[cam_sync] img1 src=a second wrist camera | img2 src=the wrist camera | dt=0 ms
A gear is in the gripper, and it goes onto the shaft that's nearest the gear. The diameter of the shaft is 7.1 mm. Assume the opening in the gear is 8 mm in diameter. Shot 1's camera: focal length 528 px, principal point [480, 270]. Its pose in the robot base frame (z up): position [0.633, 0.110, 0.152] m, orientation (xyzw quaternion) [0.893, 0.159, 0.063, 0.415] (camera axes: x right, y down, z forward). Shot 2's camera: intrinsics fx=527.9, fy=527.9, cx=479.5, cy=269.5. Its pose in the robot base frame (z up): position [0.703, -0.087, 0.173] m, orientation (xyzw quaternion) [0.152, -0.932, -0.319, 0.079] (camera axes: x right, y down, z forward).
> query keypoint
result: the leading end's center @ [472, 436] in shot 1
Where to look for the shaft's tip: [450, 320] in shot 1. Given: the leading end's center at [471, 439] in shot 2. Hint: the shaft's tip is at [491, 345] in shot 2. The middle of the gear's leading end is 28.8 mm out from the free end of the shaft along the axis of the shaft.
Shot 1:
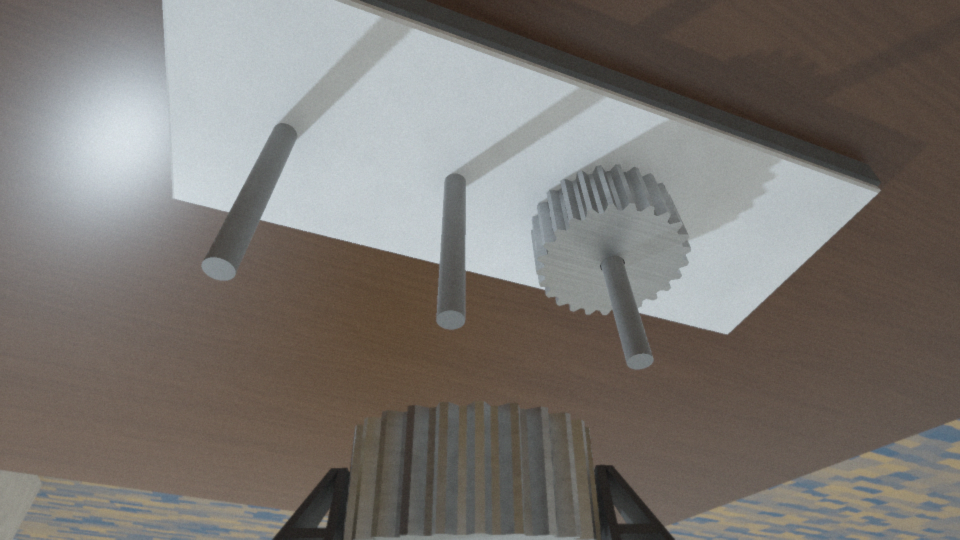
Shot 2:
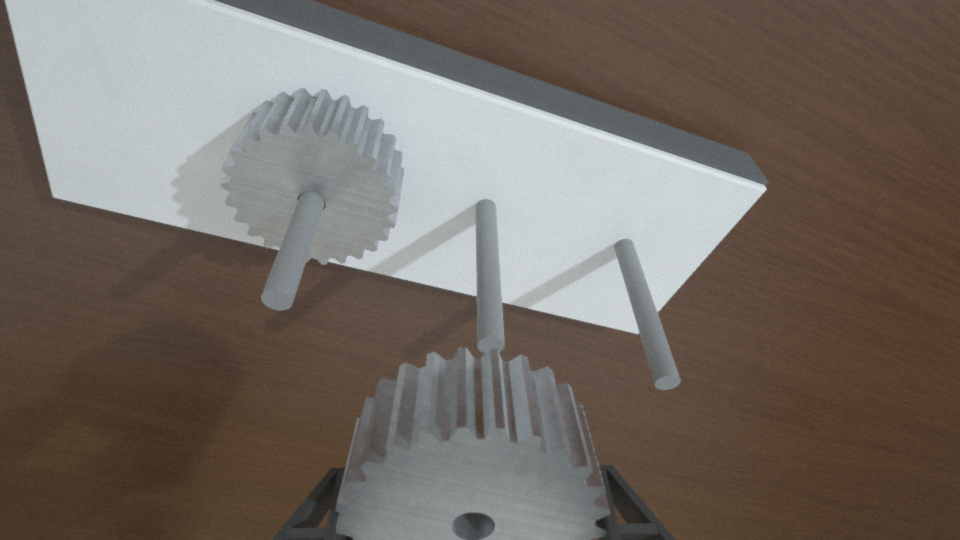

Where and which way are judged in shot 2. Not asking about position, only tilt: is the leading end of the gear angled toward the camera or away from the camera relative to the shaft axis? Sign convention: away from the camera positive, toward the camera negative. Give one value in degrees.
15
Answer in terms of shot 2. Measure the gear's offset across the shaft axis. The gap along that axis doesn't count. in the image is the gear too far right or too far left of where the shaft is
too far left
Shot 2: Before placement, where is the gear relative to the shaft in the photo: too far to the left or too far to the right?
It's too far to the left.
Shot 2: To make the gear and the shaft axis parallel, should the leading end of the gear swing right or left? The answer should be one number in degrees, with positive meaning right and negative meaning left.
1
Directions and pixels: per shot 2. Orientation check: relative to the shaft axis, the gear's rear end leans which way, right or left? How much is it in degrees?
Right, 1 degree
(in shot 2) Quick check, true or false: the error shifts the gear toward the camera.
True
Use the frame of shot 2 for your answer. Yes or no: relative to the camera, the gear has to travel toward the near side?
No
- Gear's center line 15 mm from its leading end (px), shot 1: [472, 512]
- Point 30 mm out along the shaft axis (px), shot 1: [447, 431]
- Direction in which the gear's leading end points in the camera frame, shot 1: [-0.01, -0.86, 0.52]
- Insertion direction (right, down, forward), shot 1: [-0.02, -0.69, 0.72]
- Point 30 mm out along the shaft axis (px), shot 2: [495, 454]
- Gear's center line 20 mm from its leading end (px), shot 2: [473, 523]
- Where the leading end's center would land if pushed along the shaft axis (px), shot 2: [471, 334]
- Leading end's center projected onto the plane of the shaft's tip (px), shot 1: [471, 331]
